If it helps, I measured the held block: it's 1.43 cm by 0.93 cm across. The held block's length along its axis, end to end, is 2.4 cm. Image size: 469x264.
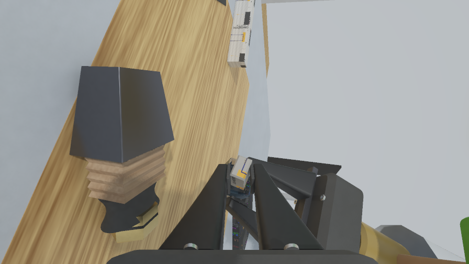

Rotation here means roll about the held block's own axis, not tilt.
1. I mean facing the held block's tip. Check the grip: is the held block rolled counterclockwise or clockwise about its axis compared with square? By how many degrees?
23° counterclockwise
